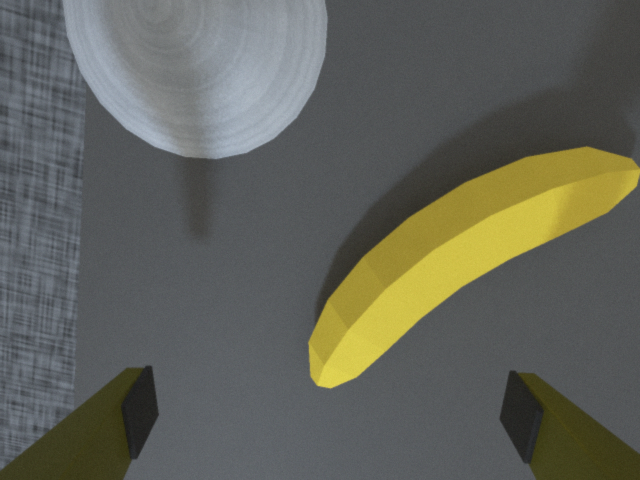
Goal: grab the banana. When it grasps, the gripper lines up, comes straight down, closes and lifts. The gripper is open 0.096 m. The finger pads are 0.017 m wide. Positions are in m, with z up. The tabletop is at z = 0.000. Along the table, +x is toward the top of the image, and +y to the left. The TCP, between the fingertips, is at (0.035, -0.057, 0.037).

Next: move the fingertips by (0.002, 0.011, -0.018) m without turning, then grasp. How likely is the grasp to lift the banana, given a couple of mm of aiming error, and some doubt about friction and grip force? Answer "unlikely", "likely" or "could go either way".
unlikely

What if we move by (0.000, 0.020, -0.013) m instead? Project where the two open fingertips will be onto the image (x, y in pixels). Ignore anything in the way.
(105, 361) and (420, 366)

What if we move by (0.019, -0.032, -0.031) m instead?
(280, 280) and (568, 284)
